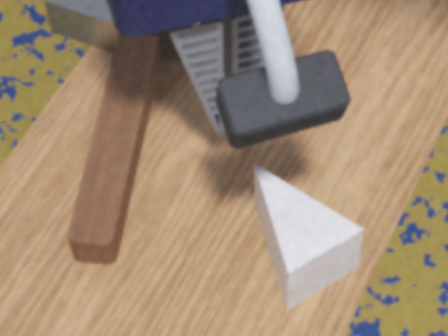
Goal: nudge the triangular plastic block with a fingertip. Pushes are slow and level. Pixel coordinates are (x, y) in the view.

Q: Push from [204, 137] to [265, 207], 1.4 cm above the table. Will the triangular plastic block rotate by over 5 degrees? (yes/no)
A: no
